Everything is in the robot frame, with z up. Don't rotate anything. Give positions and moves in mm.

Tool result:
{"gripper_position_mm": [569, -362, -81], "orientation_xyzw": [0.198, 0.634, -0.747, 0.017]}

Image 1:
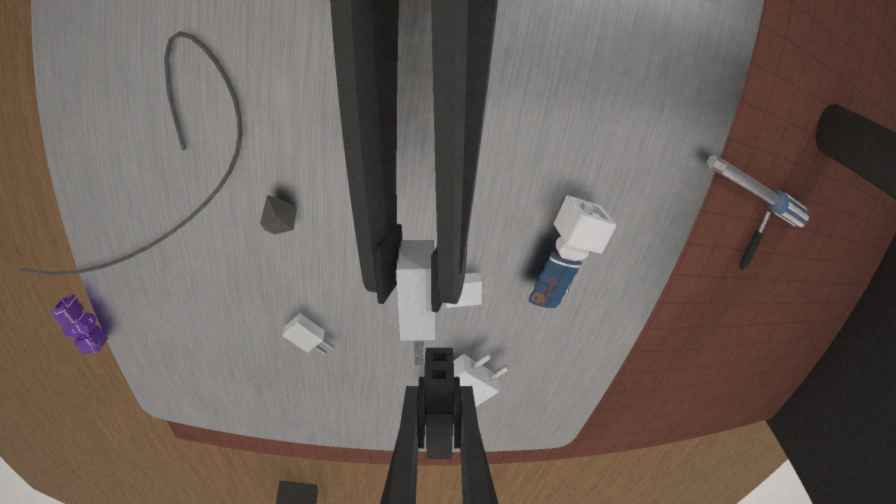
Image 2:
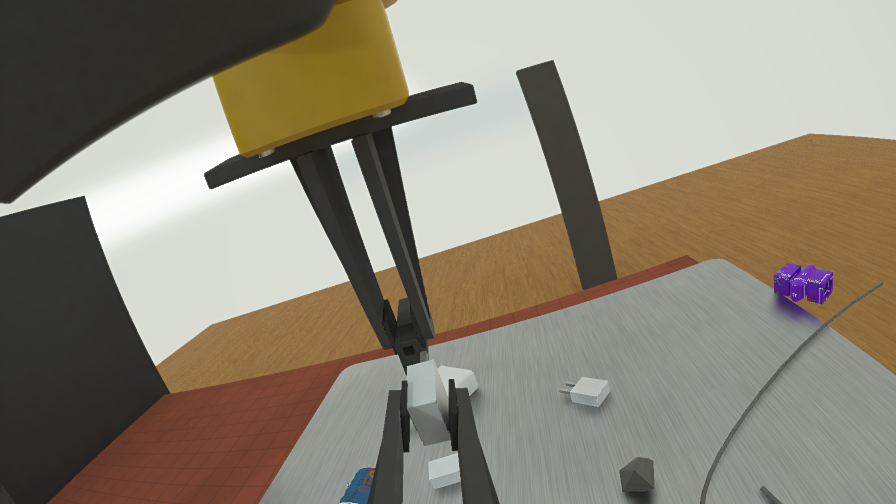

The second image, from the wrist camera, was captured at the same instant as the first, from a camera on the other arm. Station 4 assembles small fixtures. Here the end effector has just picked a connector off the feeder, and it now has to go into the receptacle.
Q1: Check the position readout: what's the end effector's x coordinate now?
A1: 569 mm
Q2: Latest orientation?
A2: [0.198, 0.634, -0.747, 0.017]
